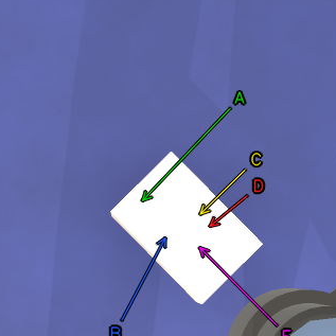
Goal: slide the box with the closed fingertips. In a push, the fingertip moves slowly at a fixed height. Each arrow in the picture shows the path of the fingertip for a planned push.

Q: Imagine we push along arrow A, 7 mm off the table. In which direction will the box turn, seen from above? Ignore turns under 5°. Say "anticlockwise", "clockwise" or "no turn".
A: anticlockwise
